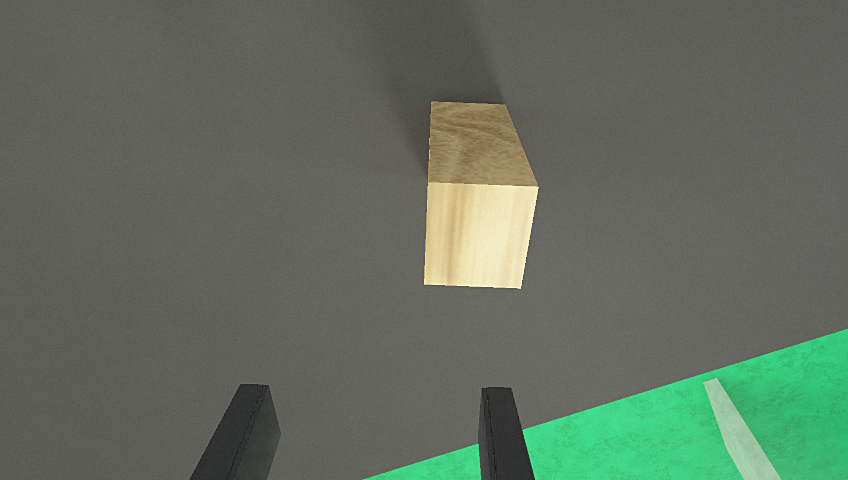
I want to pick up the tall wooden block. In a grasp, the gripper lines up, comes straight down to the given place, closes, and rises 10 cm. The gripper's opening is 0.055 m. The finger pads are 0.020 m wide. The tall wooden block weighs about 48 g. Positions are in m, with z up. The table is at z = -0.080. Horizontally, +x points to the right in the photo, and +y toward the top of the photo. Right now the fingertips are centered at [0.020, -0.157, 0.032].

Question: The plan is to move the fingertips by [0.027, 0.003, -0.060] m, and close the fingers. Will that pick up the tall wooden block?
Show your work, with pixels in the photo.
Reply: Open fingertips: [393, 272] and [541, 273]
Their height above the table: 0.051 m
Way in: clear.
Between the pads: nothing. They close 0.003 m to the side of it.
Answer: No.

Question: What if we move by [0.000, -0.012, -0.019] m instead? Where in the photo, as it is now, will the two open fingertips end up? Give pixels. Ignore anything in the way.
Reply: [298, 384] and [472, 387]

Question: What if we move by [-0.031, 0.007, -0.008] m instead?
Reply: [167, 368] and [364, 371]
